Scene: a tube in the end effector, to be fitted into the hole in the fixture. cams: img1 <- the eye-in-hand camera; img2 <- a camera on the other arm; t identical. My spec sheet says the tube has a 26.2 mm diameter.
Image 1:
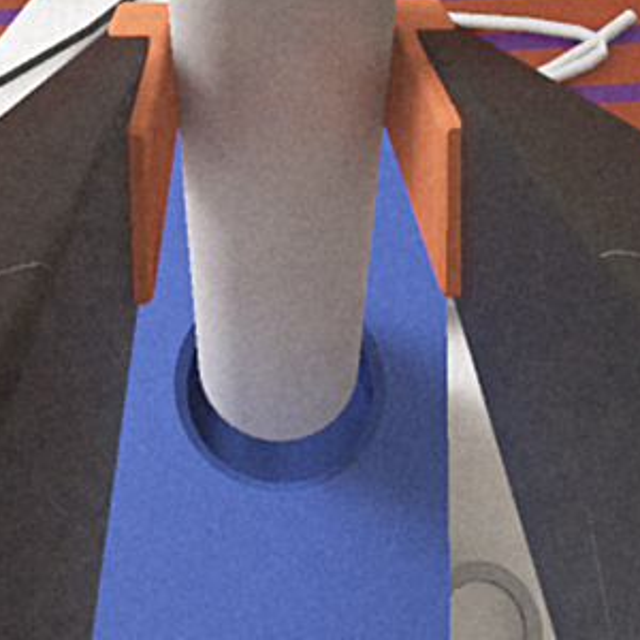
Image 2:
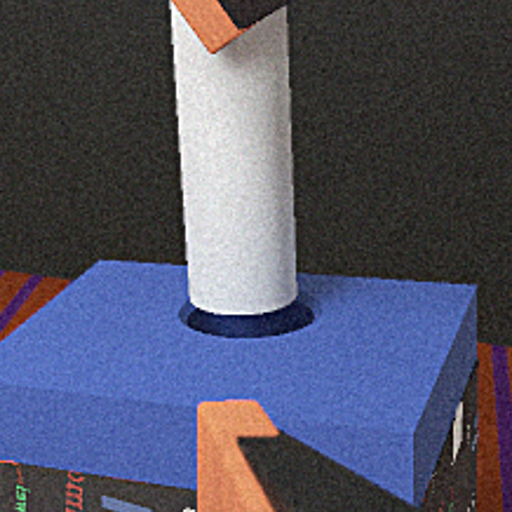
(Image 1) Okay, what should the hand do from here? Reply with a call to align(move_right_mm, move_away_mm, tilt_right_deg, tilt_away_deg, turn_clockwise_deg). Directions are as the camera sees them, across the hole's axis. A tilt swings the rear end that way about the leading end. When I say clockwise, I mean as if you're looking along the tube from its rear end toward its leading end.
align(0.2, -1.5, 0, 0, 0)
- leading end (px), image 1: (278, 358)
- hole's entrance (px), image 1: (279, 378)
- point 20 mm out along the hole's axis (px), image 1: (280, 319)
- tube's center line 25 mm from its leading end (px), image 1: (279, 280)
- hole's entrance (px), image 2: (249, 310)
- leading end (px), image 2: (243, 295)
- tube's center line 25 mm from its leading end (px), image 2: (238, 198)
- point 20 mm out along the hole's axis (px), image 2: (246, 234)
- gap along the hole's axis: 4.1 mm
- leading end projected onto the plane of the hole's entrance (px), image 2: (243, 310)
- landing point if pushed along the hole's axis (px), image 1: (278, 370)
